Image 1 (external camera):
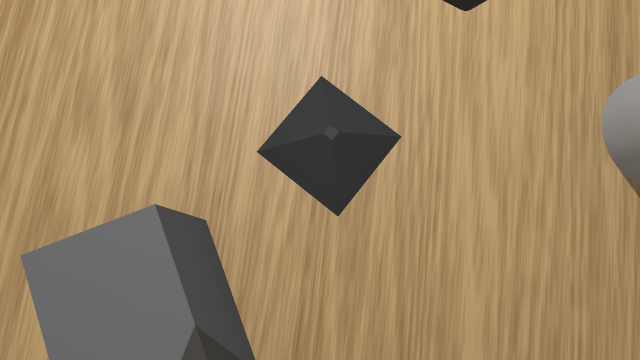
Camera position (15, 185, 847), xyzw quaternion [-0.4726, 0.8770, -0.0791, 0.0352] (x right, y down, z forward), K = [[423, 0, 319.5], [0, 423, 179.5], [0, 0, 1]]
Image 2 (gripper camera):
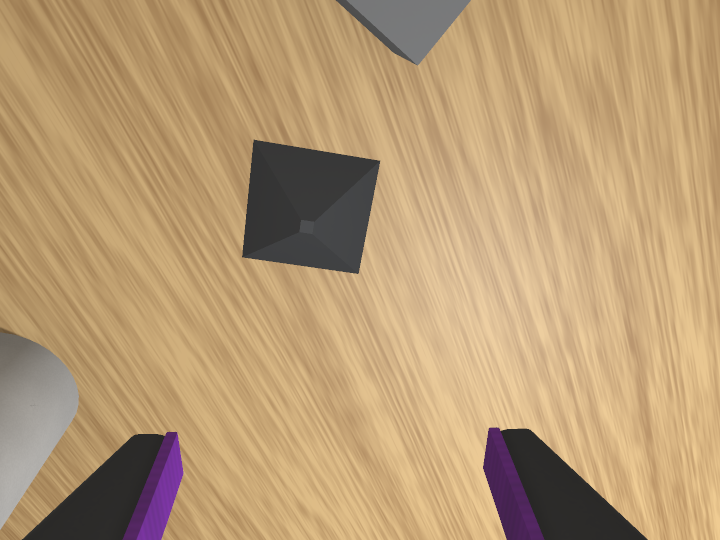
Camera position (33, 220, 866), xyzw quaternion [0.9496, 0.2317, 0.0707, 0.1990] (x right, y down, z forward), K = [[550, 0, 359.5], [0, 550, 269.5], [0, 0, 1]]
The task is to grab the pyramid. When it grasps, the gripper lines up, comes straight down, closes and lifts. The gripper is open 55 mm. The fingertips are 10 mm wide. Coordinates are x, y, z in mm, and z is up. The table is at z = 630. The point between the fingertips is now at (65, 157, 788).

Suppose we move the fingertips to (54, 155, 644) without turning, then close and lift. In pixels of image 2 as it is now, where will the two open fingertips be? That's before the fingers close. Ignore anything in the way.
(240, 199) and (373, 199)

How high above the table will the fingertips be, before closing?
14 mm

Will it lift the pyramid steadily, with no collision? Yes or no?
No
